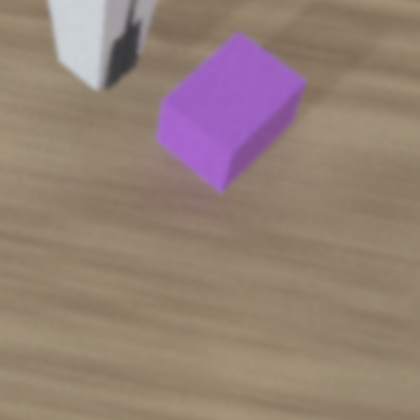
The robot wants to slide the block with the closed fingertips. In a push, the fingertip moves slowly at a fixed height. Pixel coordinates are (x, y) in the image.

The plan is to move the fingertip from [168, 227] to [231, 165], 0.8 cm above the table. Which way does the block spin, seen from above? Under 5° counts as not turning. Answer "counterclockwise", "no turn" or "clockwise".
counterclockwise
